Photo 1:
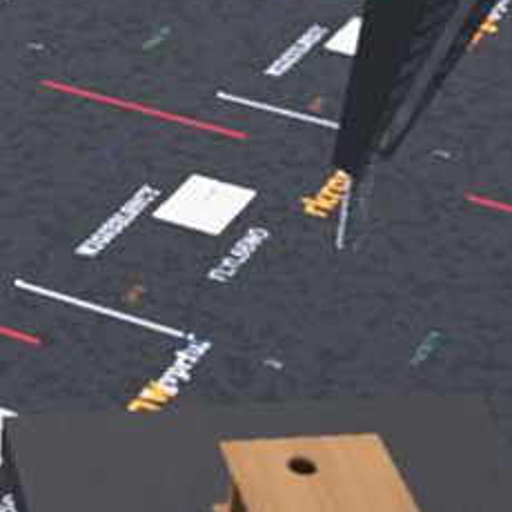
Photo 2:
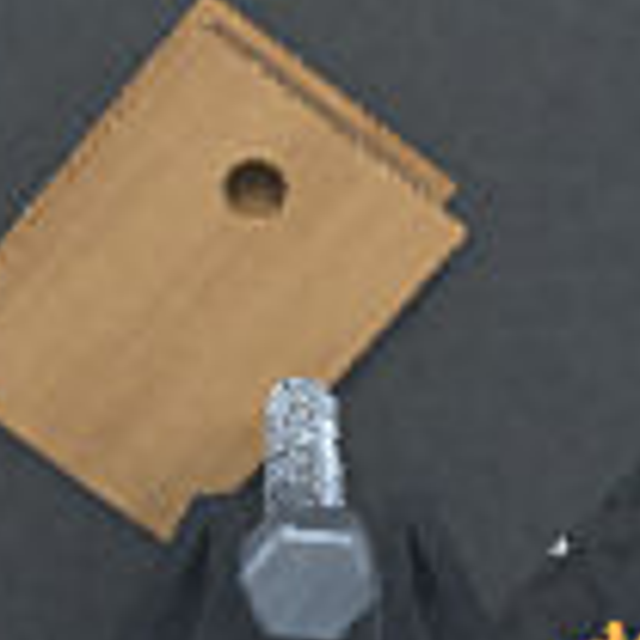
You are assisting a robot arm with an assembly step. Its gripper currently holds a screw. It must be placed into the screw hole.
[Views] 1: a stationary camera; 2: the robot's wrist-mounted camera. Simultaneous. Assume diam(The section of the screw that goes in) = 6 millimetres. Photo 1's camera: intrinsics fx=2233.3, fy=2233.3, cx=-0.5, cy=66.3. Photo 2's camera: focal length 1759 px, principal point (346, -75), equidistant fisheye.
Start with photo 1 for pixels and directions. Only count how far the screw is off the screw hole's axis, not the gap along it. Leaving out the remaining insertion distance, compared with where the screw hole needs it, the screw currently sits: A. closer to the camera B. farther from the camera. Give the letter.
B

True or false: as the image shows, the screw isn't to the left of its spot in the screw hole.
True

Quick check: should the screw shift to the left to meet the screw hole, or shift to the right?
It should shift to the left.
